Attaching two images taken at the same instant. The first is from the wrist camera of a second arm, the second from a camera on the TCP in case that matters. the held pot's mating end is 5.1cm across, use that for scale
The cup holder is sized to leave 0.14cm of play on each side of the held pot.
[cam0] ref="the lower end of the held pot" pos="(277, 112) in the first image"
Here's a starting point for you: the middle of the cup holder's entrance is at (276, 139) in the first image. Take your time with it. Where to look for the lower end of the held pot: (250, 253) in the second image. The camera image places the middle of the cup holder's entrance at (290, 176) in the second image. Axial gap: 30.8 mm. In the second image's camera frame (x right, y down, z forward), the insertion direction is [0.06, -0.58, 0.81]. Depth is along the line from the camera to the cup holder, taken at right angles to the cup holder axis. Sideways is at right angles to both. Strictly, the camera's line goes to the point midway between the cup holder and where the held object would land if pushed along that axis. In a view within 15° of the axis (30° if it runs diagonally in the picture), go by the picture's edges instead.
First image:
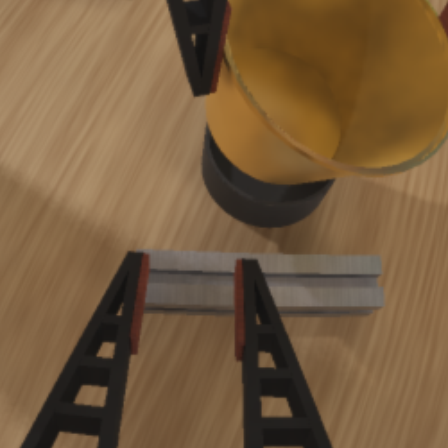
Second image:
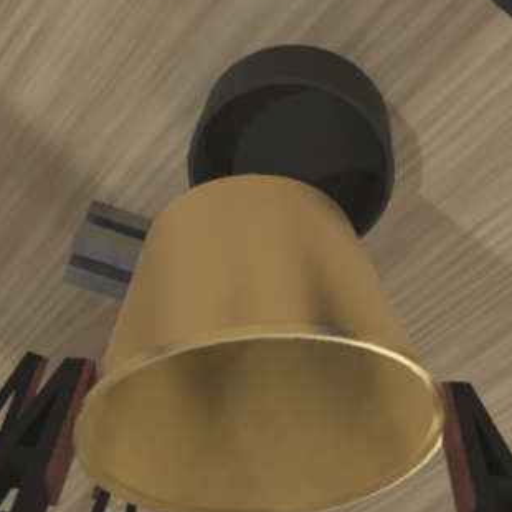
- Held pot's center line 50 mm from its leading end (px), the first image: (349, 43)
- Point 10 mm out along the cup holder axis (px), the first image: (280, 127)
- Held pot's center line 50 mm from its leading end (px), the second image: (263, 437)
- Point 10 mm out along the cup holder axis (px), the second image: (287, 195)
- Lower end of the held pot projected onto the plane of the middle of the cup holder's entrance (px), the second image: (262, 190)
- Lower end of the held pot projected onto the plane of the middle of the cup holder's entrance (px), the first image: (262, 154)
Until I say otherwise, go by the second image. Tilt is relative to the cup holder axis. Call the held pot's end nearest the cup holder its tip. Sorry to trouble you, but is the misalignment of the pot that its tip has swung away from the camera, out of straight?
No
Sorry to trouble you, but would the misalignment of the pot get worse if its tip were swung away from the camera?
No
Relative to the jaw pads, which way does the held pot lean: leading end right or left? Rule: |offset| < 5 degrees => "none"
Left
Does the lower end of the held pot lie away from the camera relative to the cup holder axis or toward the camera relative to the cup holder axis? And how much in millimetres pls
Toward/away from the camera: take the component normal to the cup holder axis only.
Away, 5.5 mm
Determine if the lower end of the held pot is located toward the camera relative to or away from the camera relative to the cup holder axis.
Away
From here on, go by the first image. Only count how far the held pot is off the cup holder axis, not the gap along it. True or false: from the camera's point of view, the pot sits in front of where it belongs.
True
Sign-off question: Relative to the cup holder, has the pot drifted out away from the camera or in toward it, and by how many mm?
In toward the camera, 8.4 mm
